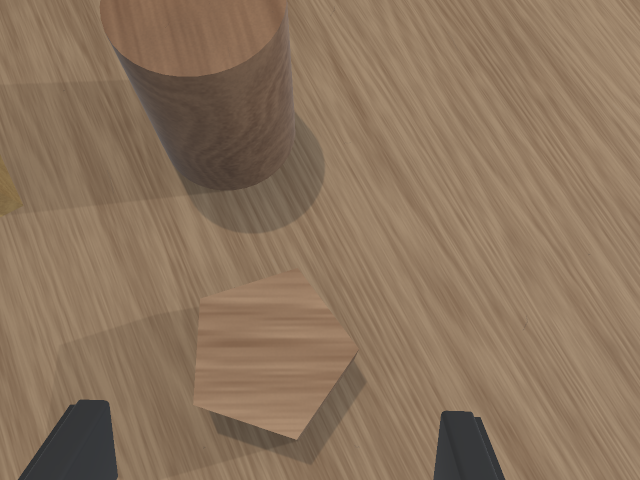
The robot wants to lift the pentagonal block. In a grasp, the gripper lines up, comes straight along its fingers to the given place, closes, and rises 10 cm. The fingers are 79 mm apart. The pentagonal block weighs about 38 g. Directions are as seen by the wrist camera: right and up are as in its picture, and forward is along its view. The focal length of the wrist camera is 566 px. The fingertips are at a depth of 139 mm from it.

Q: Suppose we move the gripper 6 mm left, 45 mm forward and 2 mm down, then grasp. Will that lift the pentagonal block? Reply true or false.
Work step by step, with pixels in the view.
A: Open fingertips: (145, 398) and (388, 405)
Their height above the table: 32 mm
Way in: clear.
The fingers overlap it by 3 mm from their tips.
They meet a corner or a slope.
That's too steep for friction to hold.
Answer: false
